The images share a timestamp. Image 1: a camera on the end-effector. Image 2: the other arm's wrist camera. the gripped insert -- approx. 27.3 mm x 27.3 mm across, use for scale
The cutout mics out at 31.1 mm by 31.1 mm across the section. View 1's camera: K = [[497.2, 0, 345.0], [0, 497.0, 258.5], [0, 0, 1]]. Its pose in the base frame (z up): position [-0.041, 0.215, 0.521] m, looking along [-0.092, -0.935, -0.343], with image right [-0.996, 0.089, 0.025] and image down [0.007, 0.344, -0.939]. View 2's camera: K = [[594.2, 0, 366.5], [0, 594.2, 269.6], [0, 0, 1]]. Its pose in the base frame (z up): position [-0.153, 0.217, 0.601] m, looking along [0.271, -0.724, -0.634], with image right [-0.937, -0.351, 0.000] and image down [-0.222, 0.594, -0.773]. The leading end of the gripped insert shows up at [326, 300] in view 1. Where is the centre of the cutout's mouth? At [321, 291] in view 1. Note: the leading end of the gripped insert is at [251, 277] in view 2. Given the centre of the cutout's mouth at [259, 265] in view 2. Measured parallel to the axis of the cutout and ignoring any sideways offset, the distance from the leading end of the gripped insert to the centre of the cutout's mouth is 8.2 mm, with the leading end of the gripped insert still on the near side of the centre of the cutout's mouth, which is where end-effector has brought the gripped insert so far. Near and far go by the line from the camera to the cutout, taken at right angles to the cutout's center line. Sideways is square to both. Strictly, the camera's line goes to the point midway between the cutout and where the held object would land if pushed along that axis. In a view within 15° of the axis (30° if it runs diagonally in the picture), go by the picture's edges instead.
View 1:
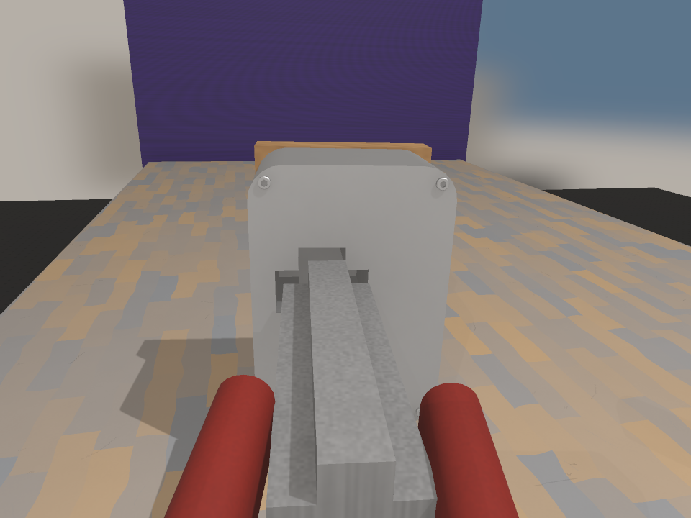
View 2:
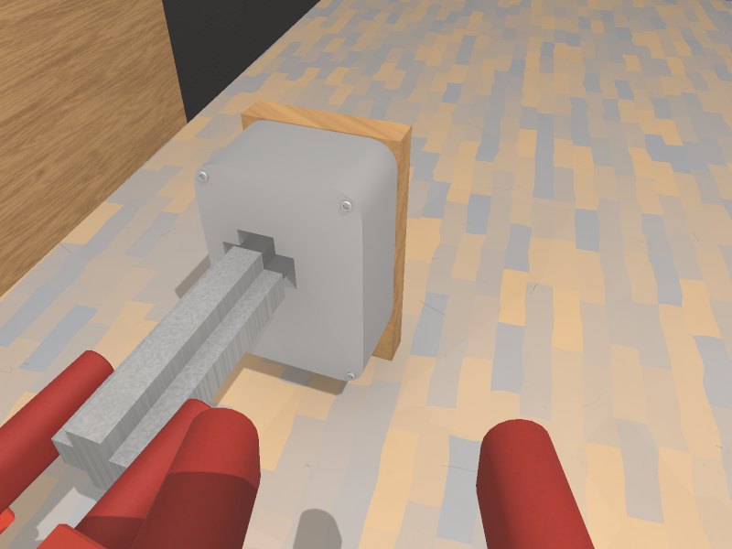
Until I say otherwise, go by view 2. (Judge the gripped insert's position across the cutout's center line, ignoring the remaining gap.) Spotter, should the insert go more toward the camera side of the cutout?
No
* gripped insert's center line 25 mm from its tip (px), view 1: [330, 338]
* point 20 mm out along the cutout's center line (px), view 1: [324, 318]
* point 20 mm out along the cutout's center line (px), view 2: [233, 297]
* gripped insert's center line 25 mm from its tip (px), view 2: [217, 320]
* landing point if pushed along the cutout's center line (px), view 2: [262, 265]
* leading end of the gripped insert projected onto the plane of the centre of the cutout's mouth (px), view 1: [325, 290]
